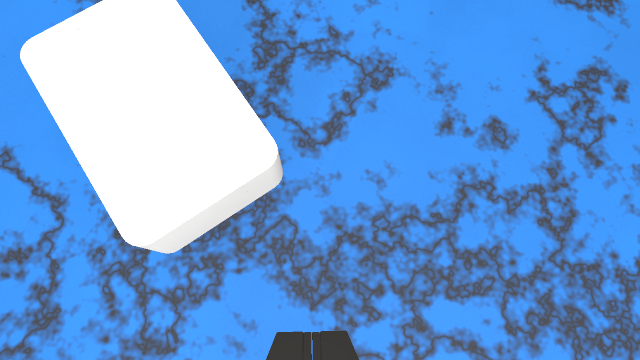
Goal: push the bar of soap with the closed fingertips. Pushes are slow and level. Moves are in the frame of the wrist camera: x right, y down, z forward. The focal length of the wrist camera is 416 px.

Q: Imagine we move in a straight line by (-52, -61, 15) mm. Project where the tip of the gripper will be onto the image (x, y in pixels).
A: (156, 156)

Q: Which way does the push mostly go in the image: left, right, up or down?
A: up

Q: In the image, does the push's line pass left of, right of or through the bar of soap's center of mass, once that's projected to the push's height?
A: Left of it

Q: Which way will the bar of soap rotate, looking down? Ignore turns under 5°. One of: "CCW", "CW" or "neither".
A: CW
